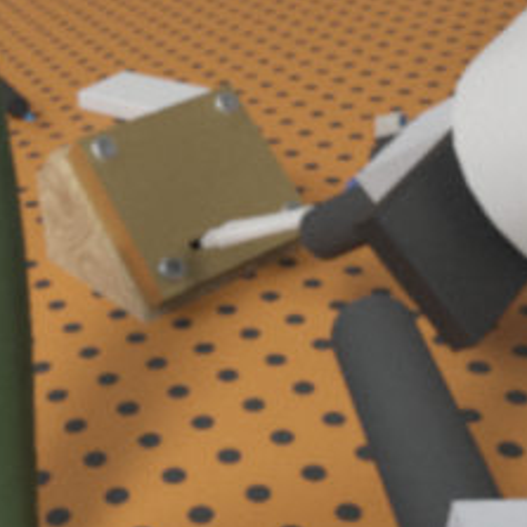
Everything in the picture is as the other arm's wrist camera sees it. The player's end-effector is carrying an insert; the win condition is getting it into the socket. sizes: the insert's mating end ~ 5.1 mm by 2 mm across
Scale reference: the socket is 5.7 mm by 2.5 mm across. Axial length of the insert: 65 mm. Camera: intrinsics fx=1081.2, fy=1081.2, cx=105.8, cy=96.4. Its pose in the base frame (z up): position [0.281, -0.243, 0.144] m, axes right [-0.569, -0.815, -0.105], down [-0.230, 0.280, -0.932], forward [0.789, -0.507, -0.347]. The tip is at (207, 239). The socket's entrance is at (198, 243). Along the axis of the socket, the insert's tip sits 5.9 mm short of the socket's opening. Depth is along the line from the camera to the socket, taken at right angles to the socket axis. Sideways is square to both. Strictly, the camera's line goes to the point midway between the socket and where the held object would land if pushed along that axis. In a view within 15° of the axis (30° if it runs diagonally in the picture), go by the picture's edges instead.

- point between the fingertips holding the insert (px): (352, 202)
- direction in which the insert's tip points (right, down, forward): [-0.67, 0.26, 0.69]
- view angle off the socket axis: 34 deg
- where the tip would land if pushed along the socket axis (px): (197, 248)
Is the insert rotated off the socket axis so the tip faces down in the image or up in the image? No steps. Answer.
up
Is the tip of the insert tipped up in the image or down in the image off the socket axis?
up
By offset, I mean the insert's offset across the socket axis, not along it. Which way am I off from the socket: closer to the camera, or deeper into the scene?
Closer to the camera.
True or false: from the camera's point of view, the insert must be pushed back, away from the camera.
True
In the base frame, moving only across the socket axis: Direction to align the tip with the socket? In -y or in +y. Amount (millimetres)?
-y, 1.0 mm
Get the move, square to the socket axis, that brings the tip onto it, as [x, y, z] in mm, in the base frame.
[0.7, -1.0, 0.7]
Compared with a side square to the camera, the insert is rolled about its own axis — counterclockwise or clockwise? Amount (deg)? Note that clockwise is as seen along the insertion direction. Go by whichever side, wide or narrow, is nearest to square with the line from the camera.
Can't tell exactly from this view: somewhere between 6 deg counterclockwise and 39 deg counterclockwise. I'd look again from closer, or from another side.
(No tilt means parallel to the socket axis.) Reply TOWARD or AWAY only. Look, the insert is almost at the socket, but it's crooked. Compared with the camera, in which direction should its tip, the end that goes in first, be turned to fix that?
AWAY
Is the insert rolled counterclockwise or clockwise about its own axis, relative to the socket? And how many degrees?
Hard to tell from this view: somewhere between 5 deg clockwise and 28 deg counterclockwise. I'd look again from closer, or from another side.
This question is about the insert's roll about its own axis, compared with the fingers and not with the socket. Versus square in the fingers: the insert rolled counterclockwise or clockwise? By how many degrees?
Unclear from this view: probably between 20 deg clockwise and 13 deg counterclockwise. I'd look again from closer, or from another side.
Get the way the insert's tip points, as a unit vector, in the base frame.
[0.87, 0.27, -0.41]
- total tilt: 25 deg
